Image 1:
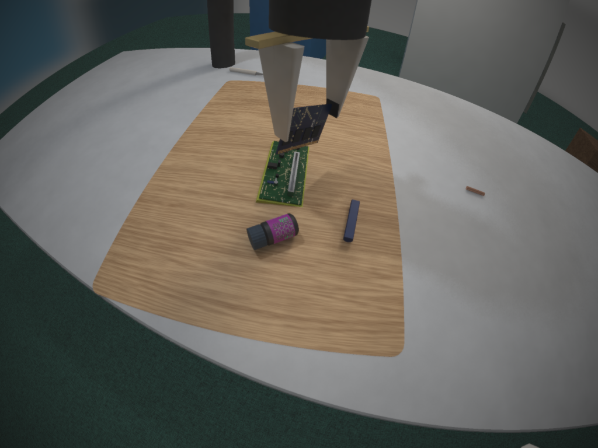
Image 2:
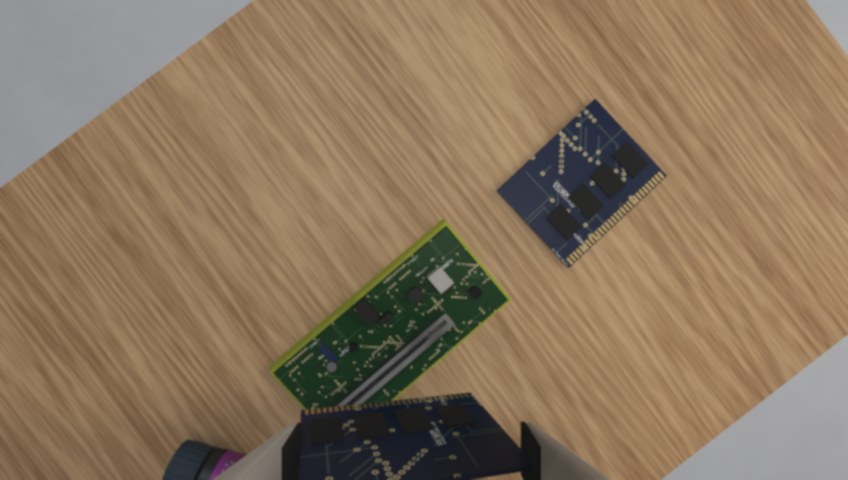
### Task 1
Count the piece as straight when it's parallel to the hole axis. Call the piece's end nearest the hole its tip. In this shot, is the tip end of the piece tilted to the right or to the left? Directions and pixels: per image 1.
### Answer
It's tilted to the left.

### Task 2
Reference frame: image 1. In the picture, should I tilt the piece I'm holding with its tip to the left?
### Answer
No

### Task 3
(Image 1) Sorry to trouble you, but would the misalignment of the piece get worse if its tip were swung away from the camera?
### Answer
No

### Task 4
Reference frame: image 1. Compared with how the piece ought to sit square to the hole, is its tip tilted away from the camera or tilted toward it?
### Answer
Toward it

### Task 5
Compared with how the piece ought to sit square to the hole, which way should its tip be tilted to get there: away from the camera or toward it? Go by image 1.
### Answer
Away from the camera

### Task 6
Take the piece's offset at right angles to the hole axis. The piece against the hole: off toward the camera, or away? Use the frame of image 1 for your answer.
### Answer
toward the camera

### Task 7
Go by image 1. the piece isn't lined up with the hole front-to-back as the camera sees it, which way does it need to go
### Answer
back, away from the camera

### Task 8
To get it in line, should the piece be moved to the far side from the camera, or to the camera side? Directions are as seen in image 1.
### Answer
To the far side from the camera, 1 mm.

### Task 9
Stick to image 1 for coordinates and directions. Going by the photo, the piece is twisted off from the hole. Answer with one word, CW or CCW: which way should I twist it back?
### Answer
CCW
